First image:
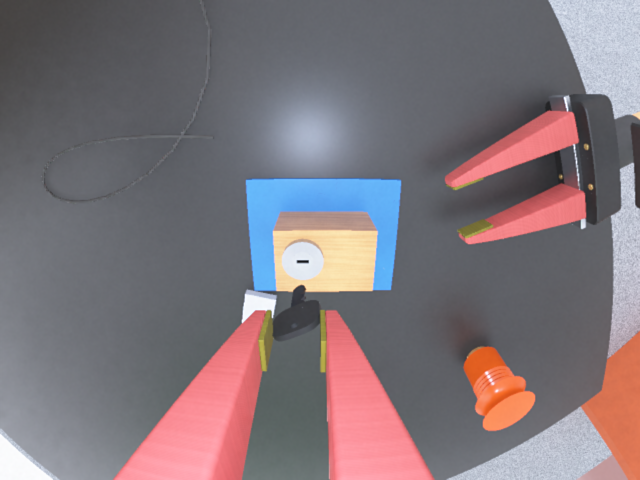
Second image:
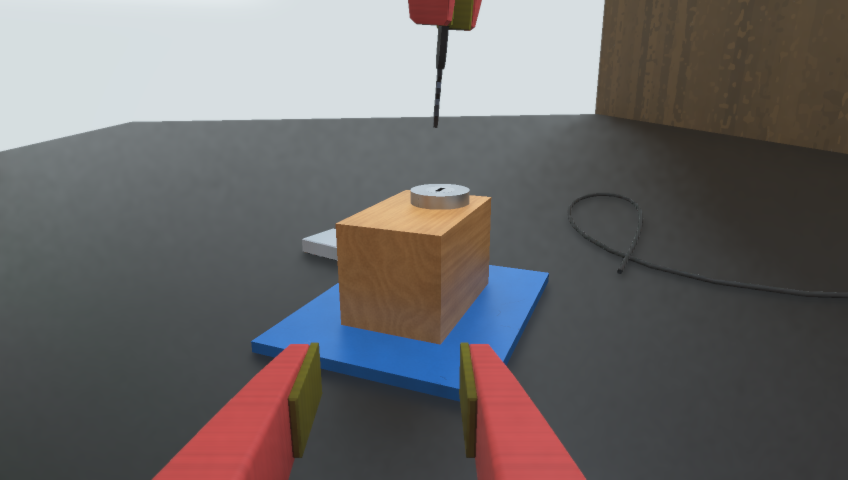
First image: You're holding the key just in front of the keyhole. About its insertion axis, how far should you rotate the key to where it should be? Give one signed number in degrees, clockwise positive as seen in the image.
+24°
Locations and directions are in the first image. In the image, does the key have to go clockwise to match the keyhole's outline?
Yes.
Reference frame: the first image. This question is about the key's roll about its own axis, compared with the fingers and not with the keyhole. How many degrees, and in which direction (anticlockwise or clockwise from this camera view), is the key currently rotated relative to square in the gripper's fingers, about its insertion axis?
24°, anticlockwise
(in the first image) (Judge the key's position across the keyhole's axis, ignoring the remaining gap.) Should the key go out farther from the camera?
No
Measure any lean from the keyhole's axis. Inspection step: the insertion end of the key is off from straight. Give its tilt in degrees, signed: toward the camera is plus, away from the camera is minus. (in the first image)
-5°
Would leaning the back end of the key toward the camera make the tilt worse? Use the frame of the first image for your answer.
Yes
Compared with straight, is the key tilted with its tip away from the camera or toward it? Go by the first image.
It's tilted with its tip away from the camera.
